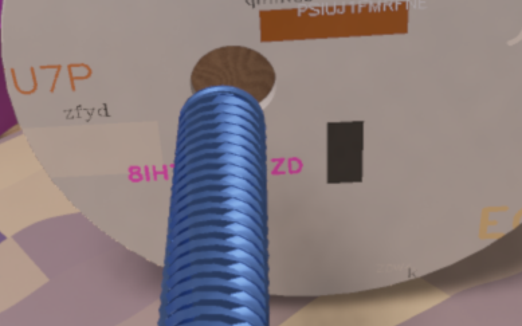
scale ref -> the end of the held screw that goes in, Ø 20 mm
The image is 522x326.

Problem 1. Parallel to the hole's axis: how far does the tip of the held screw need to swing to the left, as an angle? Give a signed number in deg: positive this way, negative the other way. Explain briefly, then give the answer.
Tip at (222, 120)
50 mm back along its center line: (215, 274)
If it were straight, that would be at (220, 273)
The difference has a component of 4.1 px to the left
At about 5.39 px/mm, that's 4.1 / 5.39 = 0.8 mm
Its back end leans asin(0.8 / 50) = 1° that way, so its tip points to the right
Answer: +1
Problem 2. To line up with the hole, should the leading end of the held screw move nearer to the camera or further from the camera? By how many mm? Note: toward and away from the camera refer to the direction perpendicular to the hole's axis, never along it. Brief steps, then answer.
Tip at (222, 120), hole at (233, 83)
Gap along the axis ≈ 19.6 mm
Pushed straight in, it lands at (222, 73)
Its miss has a component of 9.6 px nearer to the camera
Scale that way ≈ 3.59 px/mm
Offset = 9.6 / 3.59 = 2.7 mm
Answer: Further, 2.7 mm
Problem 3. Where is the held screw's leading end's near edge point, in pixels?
(222, 86)
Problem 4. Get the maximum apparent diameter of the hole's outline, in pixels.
87 px
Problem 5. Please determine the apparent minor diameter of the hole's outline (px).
73 px
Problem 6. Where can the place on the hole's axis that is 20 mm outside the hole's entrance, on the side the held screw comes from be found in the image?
(233, 131)
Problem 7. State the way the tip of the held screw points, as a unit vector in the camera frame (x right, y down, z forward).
[0.03, -0.65, 0.76]
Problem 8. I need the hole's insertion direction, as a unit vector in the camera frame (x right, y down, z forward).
[0.01, -0.65, 0.76]
